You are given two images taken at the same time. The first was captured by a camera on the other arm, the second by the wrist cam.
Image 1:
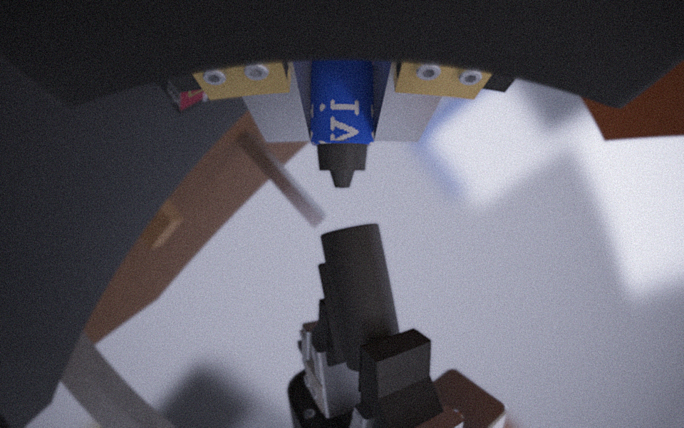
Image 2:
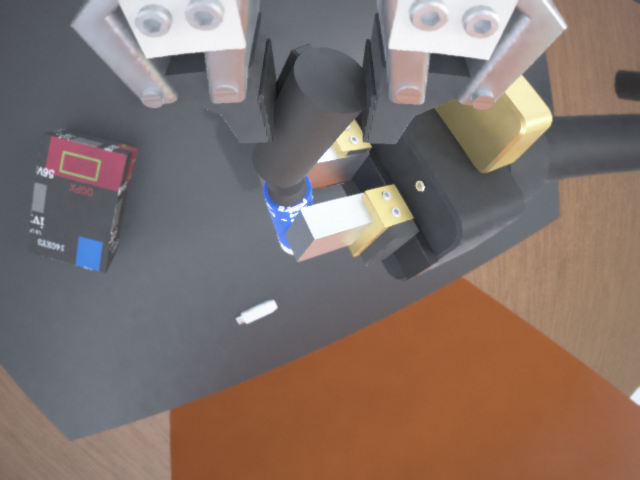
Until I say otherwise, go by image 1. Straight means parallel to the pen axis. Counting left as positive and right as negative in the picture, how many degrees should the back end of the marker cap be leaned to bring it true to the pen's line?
11°
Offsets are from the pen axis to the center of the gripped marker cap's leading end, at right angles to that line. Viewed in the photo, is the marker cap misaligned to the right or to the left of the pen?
Right
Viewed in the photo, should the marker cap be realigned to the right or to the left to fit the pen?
Left
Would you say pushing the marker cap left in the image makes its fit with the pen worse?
No
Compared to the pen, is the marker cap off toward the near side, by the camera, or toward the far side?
Toward the far side, 1 mm.
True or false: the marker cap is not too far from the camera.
False
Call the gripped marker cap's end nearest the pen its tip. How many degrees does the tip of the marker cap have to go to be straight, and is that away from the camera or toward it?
18°, toward the camera
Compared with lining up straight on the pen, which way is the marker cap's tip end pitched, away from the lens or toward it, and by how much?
Away from the lens, 18°
